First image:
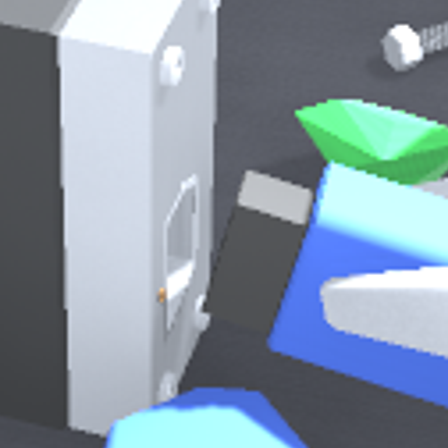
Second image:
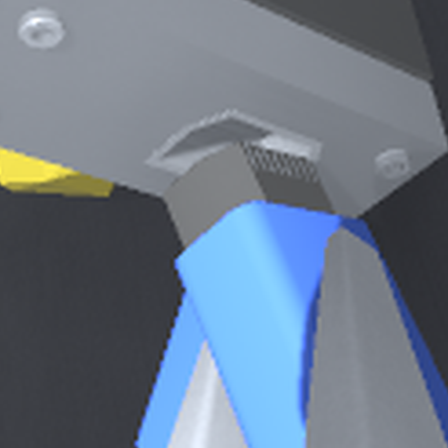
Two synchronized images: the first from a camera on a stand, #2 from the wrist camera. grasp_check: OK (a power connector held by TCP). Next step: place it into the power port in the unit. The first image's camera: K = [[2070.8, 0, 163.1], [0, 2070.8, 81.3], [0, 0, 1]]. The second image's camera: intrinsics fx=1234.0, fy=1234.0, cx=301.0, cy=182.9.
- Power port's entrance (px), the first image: (180, 251)
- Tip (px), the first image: (225, 232)
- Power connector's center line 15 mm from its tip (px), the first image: (336, 268)
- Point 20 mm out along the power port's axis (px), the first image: (330, 284)
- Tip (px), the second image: (244, 175)
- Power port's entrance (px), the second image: (244, 156)
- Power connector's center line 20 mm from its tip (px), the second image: (306, 315)
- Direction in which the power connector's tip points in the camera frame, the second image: [-0.38, -0.81, 0.45]
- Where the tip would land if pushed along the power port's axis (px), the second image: (238, 140)
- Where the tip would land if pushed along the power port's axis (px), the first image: (186, 223)
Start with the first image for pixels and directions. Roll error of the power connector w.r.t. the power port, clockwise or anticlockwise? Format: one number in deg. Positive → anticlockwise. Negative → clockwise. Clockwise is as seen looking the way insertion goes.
-5
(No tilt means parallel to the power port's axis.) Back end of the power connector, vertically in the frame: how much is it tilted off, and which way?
5°, down
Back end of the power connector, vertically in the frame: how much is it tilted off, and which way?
5°, down
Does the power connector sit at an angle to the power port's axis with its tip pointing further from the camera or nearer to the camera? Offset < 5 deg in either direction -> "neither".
Nearer
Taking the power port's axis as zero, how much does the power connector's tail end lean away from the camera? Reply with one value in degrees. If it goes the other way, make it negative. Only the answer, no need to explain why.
12
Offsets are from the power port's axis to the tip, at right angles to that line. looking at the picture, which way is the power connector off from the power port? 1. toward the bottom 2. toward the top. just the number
2
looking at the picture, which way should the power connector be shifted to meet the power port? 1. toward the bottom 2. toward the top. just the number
1
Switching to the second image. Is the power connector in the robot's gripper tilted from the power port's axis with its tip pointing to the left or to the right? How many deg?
Left, 12 deg
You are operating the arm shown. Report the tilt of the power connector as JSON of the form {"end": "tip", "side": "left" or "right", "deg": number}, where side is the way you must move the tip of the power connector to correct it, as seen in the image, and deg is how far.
{"end": "tip", "side": "right", "deg": 12}
